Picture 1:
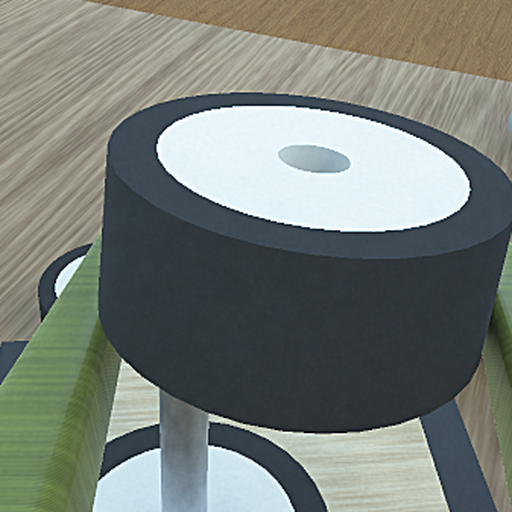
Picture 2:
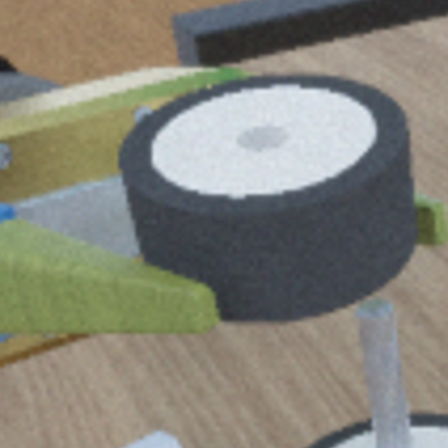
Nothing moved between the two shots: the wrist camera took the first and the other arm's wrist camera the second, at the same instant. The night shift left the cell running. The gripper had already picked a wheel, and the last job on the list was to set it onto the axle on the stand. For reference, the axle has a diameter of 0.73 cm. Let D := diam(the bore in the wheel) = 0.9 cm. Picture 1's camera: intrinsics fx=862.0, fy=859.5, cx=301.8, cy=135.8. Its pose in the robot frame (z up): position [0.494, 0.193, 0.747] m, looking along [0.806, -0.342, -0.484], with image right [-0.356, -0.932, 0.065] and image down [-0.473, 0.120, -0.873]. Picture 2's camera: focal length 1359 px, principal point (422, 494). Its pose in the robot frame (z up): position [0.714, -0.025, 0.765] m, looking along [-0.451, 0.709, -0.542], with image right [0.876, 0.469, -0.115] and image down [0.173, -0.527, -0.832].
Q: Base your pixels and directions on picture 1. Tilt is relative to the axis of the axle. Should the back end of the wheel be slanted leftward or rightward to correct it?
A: It should be slanted leftward.
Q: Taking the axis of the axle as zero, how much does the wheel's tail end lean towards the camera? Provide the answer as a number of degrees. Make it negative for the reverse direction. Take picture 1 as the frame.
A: -8
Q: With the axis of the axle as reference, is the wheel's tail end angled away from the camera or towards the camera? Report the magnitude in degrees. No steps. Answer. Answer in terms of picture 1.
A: Away, 8°
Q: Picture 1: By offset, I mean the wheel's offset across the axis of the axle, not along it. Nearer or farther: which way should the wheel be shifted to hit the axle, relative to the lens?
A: Farther
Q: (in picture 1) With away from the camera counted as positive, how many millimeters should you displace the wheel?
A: 6 mm
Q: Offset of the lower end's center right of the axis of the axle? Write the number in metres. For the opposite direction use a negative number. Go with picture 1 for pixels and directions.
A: 0.014
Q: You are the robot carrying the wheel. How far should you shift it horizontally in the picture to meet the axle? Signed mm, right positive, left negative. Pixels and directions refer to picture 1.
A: -14 mm
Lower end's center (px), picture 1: (291, 309)
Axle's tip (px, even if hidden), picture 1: (184, 364)
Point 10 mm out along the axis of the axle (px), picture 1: (184, 311)
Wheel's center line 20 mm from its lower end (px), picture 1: (312, 168)
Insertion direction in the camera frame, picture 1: [-0.07, 0.87, 0.48]
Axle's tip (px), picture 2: (373, 304)
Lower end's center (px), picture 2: (281, 247)
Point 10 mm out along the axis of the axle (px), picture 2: (366, 255)
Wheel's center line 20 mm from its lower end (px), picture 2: (264, 145)
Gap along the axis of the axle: 0.016 m
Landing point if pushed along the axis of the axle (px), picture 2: (295, 325)
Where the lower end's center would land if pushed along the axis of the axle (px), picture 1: (284, 396)
